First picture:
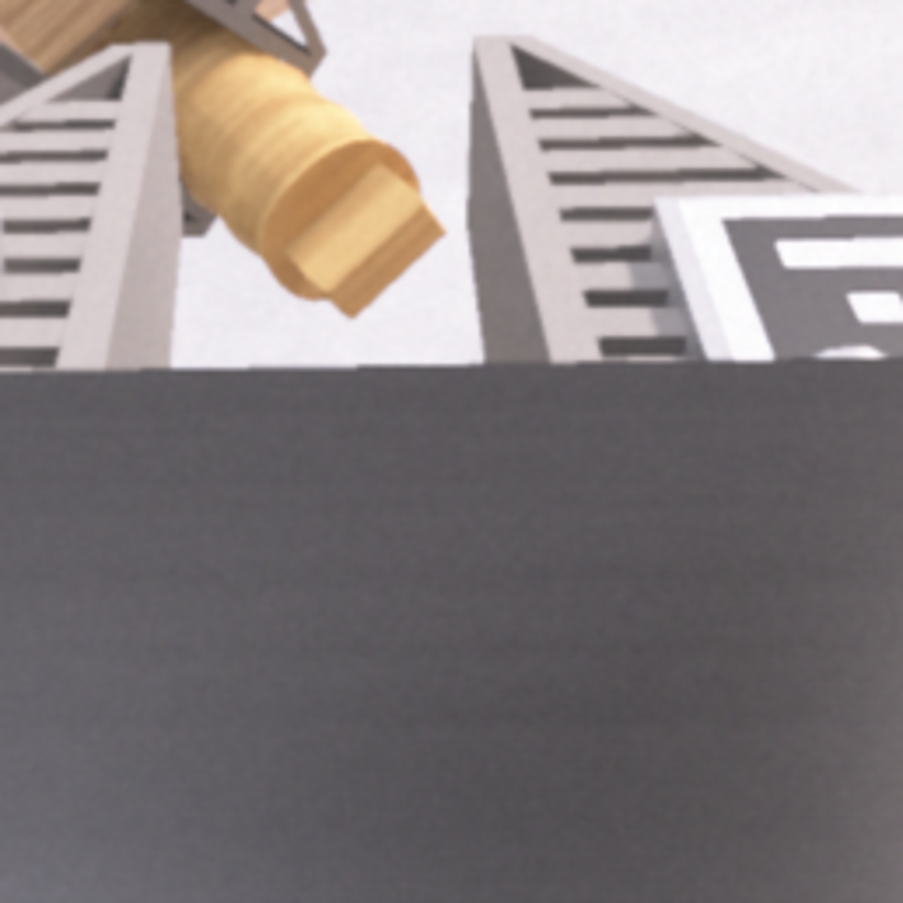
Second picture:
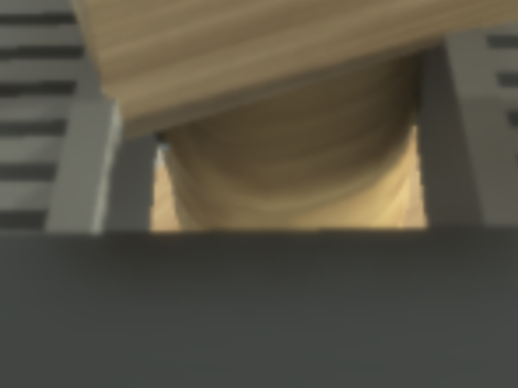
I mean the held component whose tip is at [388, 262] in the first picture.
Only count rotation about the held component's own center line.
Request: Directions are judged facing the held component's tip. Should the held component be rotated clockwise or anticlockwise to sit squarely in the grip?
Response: anticlockwise
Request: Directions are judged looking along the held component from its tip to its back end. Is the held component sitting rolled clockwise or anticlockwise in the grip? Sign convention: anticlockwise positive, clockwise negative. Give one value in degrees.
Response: -17
